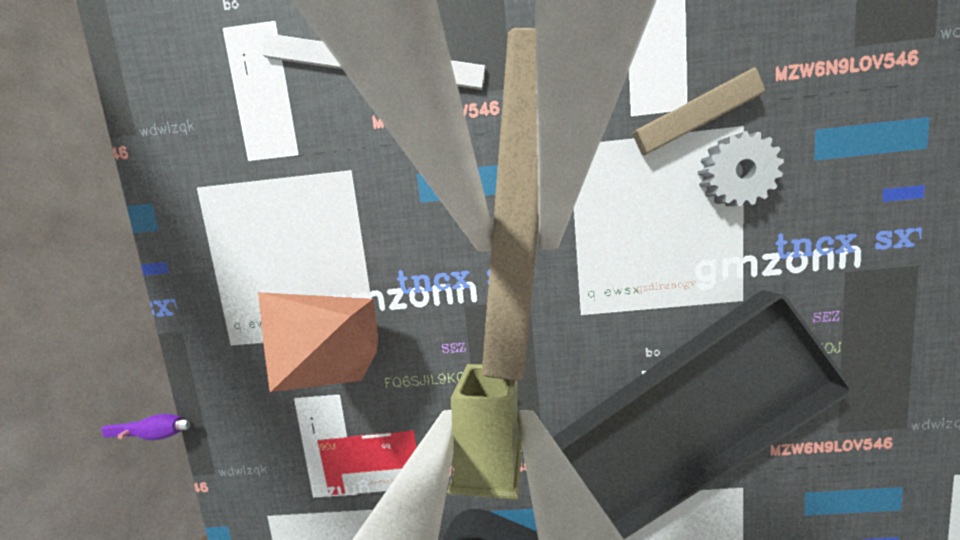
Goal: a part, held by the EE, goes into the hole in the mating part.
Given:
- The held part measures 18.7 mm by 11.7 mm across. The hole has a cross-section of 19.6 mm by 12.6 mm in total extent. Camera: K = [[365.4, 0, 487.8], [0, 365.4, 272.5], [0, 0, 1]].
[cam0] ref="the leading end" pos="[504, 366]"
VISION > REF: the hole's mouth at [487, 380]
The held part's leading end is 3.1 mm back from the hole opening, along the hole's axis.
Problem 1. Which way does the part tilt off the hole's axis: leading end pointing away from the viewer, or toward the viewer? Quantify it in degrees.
away, 1 degree
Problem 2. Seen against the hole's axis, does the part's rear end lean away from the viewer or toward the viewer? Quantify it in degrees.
toward, 1 degree
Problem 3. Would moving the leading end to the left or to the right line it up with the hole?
left
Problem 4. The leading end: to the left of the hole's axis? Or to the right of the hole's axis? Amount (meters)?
right, 0.005 m
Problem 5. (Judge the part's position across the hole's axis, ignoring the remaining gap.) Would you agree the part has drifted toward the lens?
No
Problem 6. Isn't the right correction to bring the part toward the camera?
Yes
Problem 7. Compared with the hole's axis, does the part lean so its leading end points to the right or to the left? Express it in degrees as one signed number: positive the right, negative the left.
-5
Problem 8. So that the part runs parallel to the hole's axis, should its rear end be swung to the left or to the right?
left
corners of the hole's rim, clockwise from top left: [471, 366], [511, 367], [506, 397], [458, 395]
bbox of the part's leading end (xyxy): [483, 354, 523, 381]
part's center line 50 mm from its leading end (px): [519, 193]
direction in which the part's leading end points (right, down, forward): [-0.08, 0.99, 0.15]
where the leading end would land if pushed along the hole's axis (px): [504, 376]
